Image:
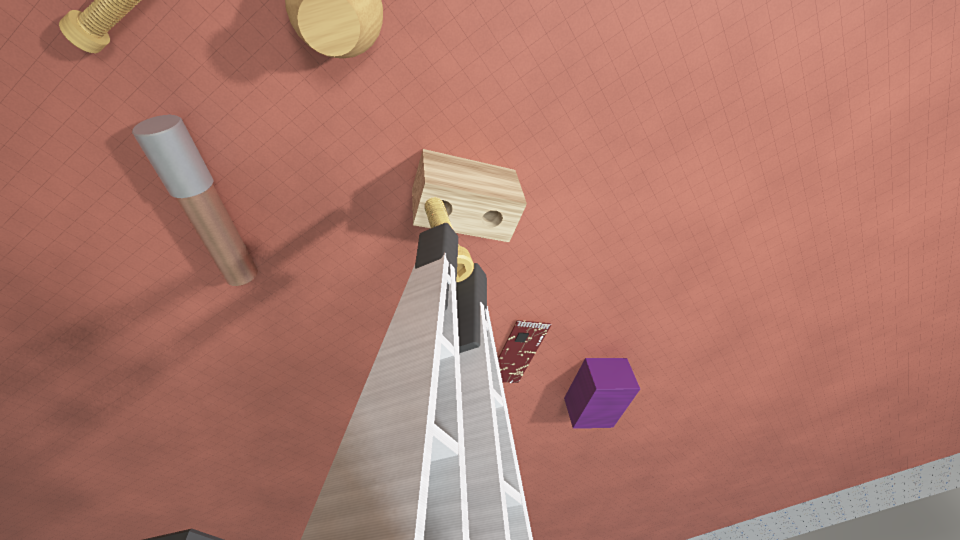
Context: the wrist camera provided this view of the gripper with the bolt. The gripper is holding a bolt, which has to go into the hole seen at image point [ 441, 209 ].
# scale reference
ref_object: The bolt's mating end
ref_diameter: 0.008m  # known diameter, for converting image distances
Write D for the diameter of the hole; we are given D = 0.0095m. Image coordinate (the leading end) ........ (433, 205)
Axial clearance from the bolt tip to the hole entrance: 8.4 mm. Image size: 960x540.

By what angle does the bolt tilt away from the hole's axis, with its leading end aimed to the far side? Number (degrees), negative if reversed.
1

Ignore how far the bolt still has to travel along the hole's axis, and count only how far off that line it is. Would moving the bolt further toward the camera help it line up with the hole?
No

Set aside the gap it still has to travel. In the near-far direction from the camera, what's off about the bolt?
It's too near the camera.

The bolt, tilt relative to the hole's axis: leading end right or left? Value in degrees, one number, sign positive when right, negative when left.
-8

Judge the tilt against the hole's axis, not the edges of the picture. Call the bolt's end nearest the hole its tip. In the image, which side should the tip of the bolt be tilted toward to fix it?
Right

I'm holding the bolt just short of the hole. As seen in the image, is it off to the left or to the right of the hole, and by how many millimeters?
To the left, 3.1 mm

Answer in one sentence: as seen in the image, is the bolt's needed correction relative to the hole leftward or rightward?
Its needed correction is rightward.

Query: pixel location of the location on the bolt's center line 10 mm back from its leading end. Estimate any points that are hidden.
(438, 218)

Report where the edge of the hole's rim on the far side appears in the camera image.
(442, 218)

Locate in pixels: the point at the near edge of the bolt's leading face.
(432, 197)

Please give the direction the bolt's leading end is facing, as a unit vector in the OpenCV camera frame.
[-0.26, -0.64, 0.72]

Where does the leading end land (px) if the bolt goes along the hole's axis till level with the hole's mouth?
(432, 193)

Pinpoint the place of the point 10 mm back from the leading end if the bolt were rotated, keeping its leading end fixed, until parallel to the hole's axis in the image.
(435, 219)

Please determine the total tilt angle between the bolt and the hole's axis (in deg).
8 deg
